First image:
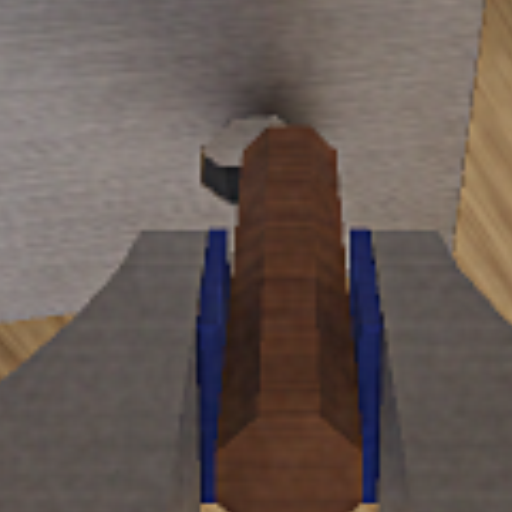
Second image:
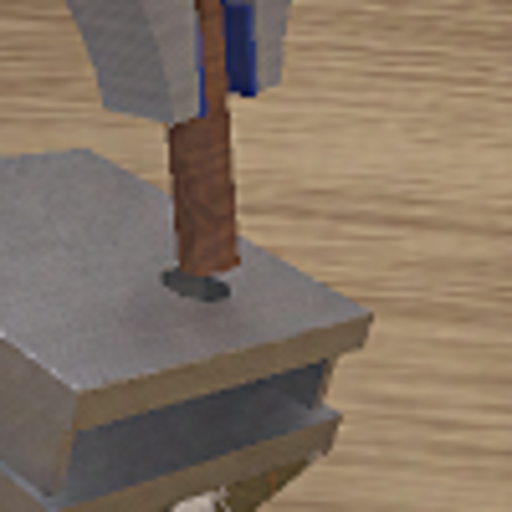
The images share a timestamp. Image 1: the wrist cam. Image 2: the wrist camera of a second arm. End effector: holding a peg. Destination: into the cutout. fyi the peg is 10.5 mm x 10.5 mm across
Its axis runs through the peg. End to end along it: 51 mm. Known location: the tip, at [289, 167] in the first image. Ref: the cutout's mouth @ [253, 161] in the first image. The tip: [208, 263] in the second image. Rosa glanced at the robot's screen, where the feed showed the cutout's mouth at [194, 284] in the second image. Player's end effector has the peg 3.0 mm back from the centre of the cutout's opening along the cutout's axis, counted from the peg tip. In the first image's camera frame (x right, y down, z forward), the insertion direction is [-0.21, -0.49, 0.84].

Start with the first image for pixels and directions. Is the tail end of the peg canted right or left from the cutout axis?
Left

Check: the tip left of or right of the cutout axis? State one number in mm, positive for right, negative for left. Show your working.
Tip at [289, 167], cutout at [253, 161]
Gap along the axis ≈ 3.0 mm
Pushed straight in, it lands at [283, 151]
Its miss has a component of 31.4 px right
Scale that way ≈ 8.69 px/mm
Offset = 31.4 / 8.69 = 3.6 mm
Answer: 3.6

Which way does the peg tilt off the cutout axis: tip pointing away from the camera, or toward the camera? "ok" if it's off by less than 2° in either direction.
Away
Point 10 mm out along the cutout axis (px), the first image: [271, 217]
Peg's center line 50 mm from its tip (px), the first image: [289, 470]
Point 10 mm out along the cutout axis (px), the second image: [208, 231]
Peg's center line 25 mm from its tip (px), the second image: [198, 125]
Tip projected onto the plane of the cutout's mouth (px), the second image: [204, 278]
